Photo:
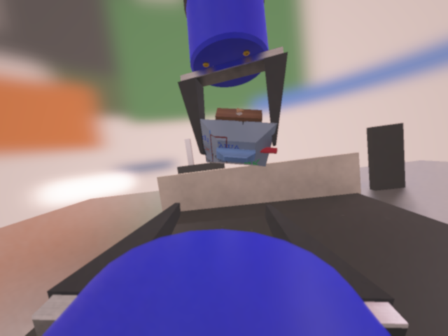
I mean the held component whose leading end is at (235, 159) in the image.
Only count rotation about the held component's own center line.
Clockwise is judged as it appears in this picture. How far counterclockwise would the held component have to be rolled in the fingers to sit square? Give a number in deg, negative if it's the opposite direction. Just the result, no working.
15
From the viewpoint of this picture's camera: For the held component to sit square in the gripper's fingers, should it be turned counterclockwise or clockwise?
Counterclockwise
